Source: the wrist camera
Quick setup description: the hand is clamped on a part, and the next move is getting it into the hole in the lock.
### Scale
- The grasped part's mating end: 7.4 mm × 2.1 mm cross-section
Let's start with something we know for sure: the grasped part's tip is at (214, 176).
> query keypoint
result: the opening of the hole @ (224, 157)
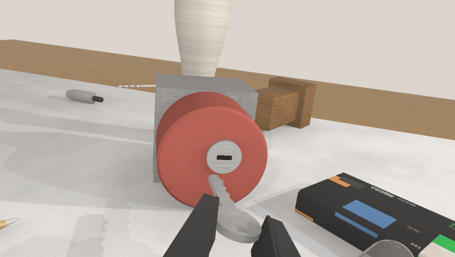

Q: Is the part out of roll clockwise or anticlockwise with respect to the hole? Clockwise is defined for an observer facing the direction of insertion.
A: clockwise
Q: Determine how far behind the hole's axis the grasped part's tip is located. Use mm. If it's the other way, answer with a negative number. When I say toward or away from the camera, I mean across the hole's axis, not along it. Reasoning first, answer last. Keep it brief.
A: Leading end at (214, 176), hole at (224, 157)
Gap along the axis ≈ 8.6 mm
Pushed straight in, it lands at (211, 168)
Its miss has a component of 5.3 px away from the viewer
Scale that way ≈ 1.75 px/mm
Offset = 5.3 / 1.75 = 3.0 mm
=> +3.0
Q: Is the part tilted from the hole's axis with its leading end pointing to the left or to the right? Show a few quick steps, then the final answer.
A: Leading end at (214, 176)
50 mm back along its center line: (243, 238)
If it were straight, that would be at (237, 240)
The difference has a component of 5.7 px to the right
At about 2.81 px/mm, that's 5.7 / 2.81 = 2.0 mm
Its back end leans asin(2.0 / 50) = 2° that way, so its leading end points to the left
=> left
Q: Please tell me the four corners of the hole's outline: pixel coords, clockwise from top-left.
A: (217, 155), (232, 155), (231, 160), (216, 159)
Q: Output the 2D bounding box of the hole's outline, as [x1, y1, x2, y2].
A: [216, 155, 232, 160]
